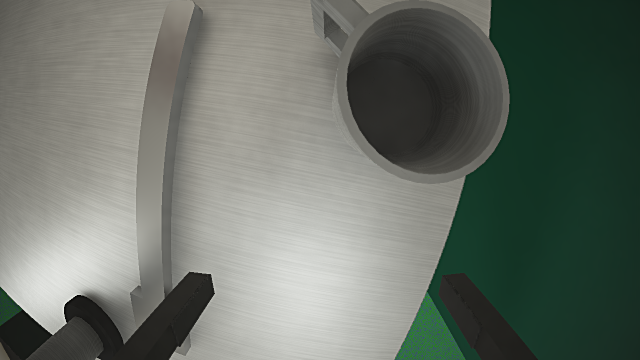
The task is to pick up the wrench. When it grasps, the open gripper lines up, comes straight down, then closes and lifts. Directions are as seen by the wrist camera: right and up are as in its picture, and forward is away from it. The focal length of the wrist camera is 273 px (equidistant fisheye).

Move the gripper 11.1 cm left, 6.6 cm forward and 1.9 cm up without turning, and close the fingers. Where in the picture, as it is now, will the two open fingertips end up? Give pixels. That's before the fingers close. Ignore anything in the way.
[123, 217] and [241, 225]

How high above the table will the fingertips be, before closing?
0.8 cm

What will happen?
It's held firmly, and lifts cleanly.
